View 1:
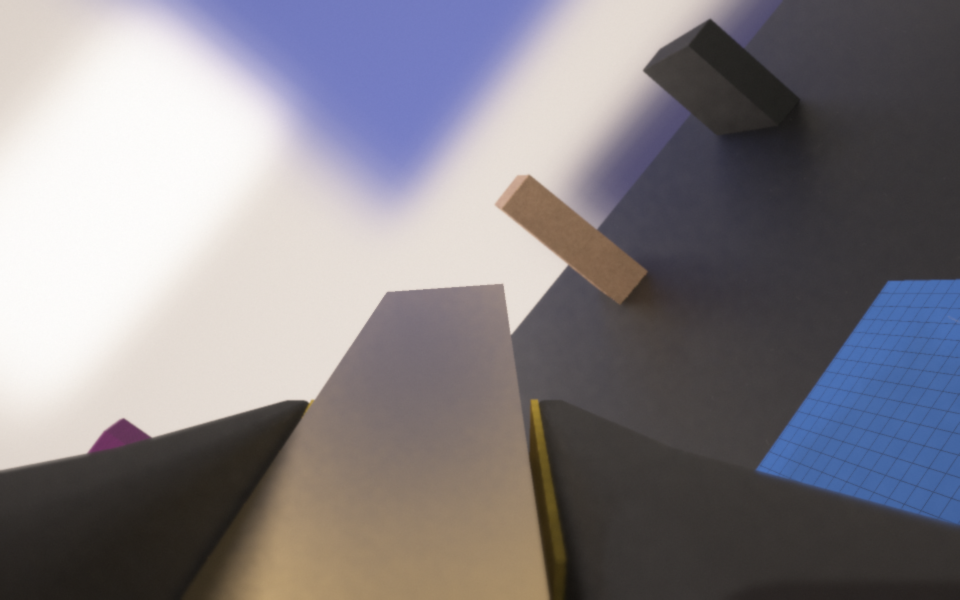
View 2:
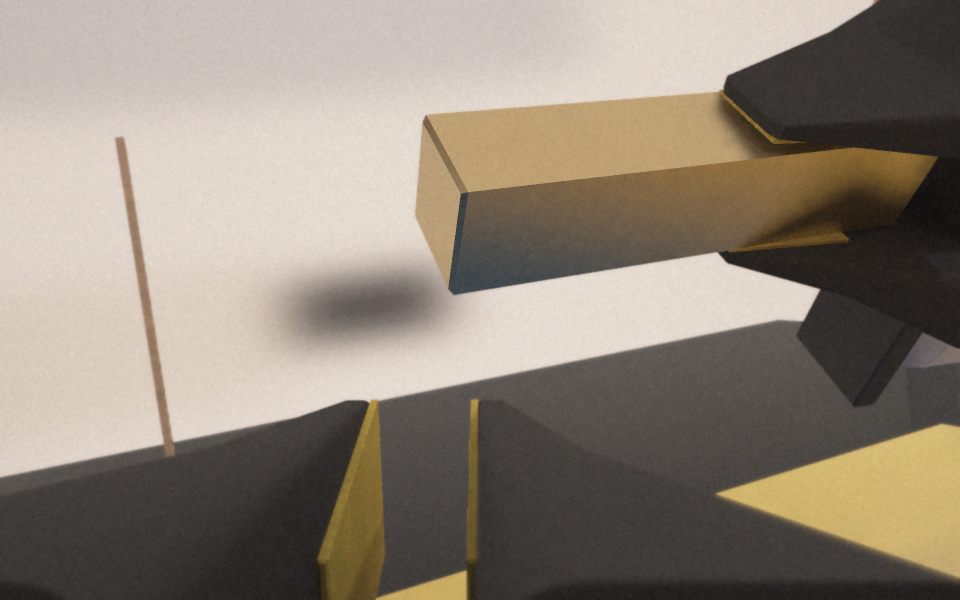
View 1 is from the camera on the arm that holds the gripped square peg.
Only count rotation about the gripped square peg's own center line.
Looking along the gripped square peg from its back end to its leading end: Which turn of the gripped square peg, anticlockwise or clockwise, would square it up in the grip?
Clockwise
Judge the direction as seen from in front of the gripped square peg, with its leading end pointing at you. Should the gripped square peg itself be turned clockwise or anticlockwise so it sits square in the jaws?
Anticlockwise
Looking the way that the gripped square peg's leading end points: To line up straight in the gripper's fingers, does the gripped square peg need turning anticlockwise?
No
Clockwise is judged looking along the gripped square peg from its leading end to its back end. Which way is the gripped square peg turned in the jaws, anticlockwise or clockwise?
Clockwise
